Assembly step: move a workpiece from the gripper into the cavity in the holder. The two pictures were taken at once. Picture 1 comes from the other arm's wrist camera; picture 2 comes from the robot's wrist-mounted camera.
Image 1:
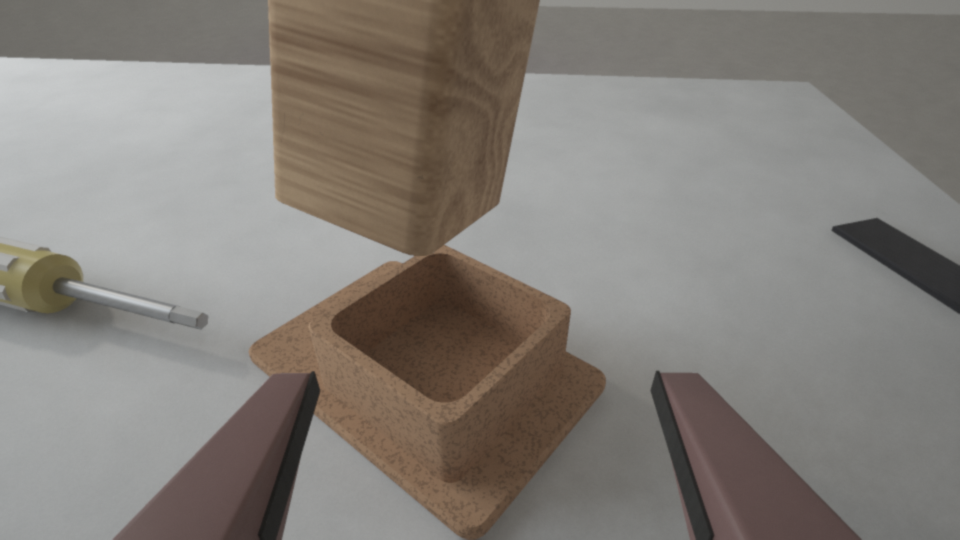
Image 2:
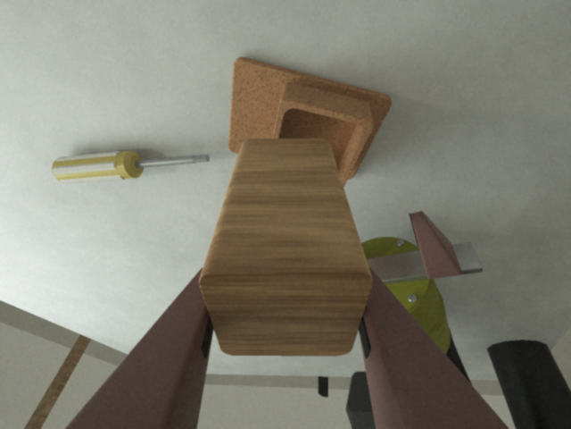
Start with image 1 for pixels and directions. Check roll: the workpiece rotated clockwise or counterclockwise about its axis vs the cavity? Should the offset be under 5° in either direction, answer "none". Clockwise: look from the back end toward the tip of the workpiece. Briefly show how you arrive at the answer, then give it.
Across its tip, its midline runs from [327, 173] to [469, 226]
Matched to the cavity, that would run from [340, 169] to [458, 233]
So it's rolled about 13° counterclockwise
So: counterclockwise
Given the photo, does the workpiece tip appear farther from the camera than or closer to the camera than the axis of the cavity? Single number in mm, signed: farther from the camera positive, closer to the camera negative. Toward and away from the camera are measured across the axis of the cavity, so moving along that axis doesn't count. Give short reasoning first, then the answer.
Image 1: tip at [394, 198], cavity at [442, 315]
Image 2: tip at [285, 178], cavity at [314, 151]
Let g be the gap along the axis, d the offset away from image 1's camera, and s the offset to the right in image 1
s ≈ -9.4 mm
In image 1 it looks 28.8 mm out along the axis: 0.75 g + 0.66 d + 0.03 s = 28.8
In image 2 it looks 13.2 mm out along the axis: 0.56 g - 0.7 d - 0.46 s = 13.2
Solving: g = 29.3 mm, d = 10.8 mm
So: 10.8
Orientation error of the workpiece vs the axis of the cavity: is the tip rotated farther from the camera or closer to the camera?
closer
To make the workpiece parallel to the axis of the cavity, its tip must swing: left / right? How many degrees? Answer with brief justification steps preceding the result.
Tip at [394, 198]
30 mm back along its center line: [406, 70]
If it were straight, that would be at [381, 71]
The difference has a component of 24.9 px right
At about 4.79 px/mm, that's 24.9 / 4.79 = 5.2 mm
Its back end leans asin(5.2 / 30) = 10° that way, so its tip points left
So: right, 10°
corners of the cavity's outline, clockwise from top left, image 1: [320, 323], [438, 248], [559, 308], [447, 411]
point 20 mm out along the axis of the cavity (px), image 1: [438, 252]
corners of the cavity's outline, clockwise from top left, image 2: [285, 105], [367, 126], [338, 187], [271, 172]
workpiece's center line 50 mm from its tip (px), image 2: [285, 251]
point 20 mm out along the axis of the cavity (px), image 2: [313, 173]
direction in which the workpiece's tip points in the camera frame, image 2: [0.01, -0.62, 0.79]
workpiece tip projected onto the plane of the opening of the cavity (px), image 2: [290, 145]
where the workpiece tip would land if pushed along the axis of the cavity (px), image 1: [404, 293]
